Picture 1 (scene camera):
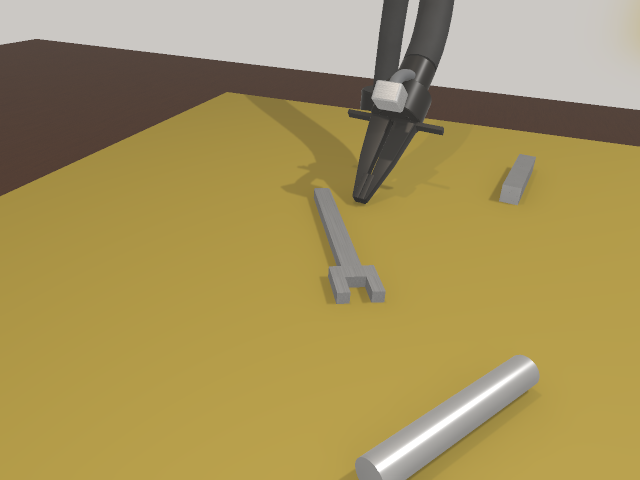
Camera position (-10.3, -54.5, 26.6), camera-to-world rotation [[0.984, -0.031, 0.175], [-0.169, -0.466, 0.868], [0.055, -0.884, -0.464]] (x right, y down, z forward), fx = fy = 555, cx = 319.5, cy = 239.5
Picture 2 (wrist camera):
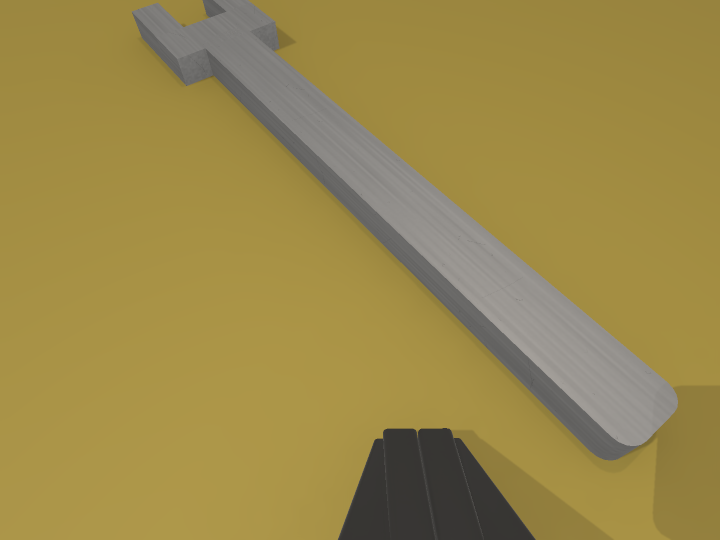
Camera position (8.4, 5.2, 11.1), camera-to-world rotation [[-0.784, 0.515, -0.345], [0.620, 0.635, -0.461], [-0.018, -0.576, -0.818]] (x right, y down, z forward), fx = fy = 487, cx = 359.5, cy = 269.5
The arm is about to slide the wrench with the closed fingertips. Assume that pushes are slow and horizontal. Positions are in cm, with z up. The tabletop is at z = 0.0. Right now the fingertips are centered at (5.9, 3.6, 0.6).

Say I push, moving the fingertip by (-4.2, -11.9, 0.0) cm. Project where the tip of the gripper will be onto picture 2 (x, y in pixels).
(277, 102)

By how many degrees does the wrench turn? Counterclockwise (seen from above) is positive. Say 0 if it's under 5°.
0
